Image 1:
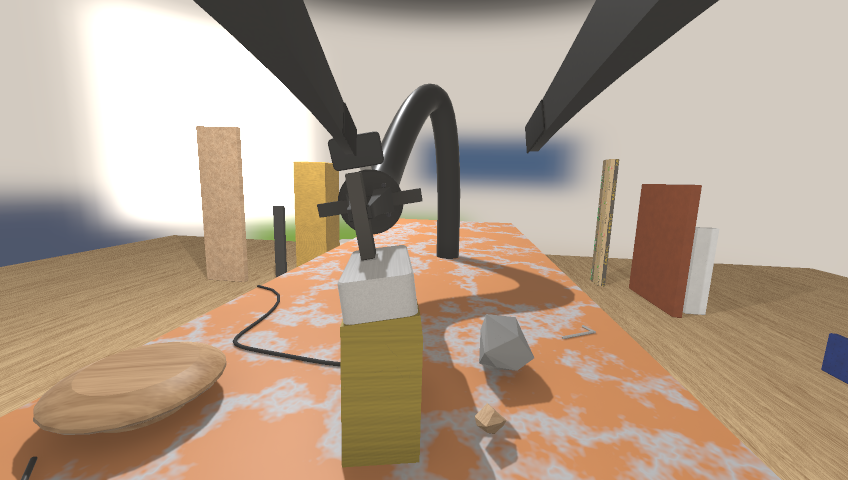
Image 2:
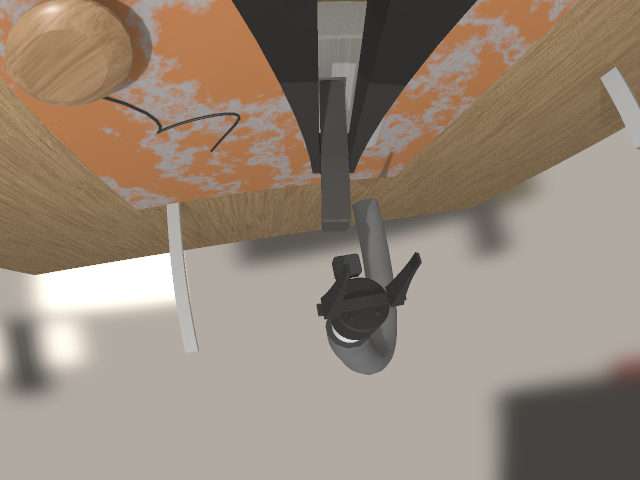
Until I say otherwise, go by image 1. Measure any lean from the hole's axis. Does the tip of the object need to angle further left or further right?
Further left

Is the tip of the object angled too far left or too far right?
Too far right
